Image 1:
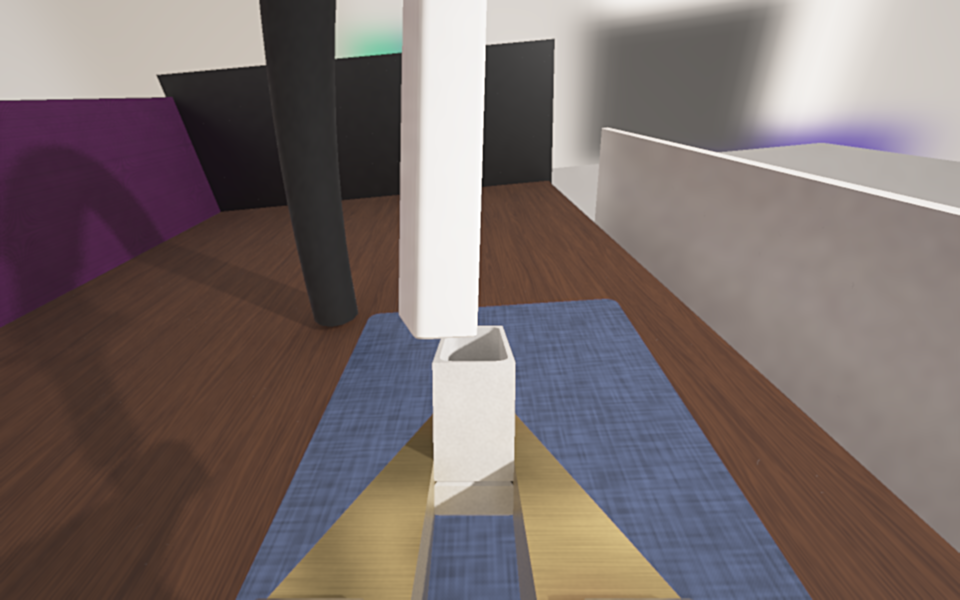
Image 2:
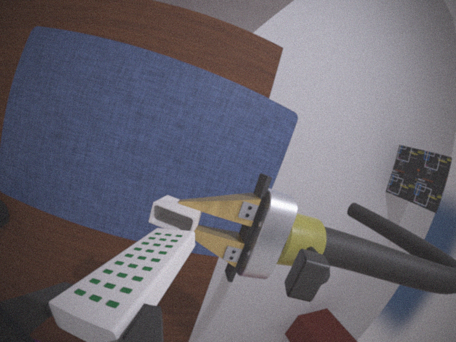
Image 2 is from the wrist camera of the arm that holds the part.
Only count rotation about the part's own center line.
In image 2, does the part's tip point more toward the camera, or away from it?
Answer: Away
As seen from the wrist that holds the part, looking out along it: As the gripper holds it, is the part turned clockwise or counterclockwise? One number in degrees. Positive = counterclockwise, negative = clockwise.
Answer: 0
